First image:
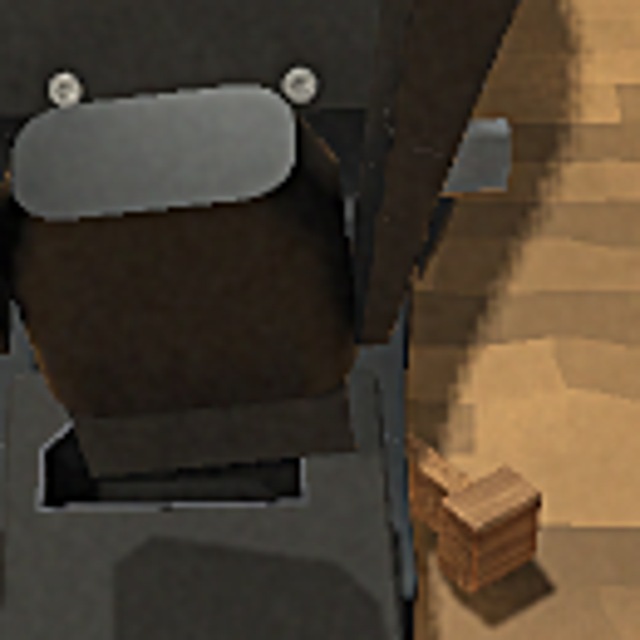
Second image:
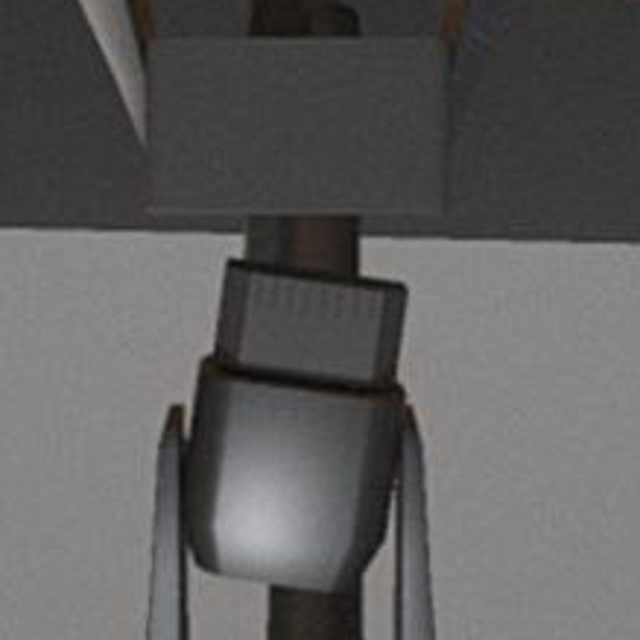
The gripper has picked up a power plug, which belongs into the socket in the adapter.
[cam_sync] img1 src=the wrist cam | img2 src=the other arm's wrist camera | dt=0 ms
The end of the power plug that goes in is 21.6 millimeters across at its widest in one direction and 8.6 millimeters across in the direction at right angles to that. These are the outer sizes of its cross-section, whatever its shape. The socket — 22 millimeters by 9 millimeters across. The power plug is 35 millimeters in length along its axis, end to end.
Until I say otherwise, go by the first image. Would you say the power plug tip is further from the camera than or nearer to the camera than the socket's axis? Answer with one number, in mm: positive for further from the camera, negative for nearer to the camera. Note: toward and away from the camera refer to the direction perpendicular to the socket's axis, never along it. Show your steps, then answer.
The first image: leading end at (222, 421), socket at (171, 458)
The second image: leading end at (317, 274), socket at (280, 205)
Let g be the gap along the axis, d the offset away from the first image's camera, and s the offset to the right in the first image
s ≈ 4.3 mm
In the first image it looks 2.9 mm out along the axis: 0.52 g + 0.85 d - 0.02 s = 2.9
In the second image it looks 8.0 mm out along the axis: 1.0 g + 0.1 d = 8.0
Solving: g = 8.1 mm, d = -1.5 mm
Answer: -1.5
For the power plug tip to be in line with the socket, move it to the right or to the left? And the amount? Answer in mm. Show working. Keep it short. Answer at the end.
Leading end at (222, 421), socket at (171, 458)
Gap along the axis ≈ 8.2 mm
Pushed straight in, it lands at (221, 472)
Its miss has a component of 49.7 px to the right
Scale that way ≈ 11.61 px/mm
Offset = 49.7 / 11.61 = 4.3 mm
Answer: 4.3 mm left
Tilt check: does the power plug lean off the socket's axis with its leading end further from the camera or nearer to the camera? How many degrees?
0°
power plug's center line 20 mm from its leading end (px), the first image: (185, 278)
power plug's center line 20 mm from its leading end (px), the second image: (293, 443)
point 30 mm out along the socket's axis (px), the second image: (280, 465)
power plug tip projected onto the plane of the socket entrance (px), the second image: (317, 204)
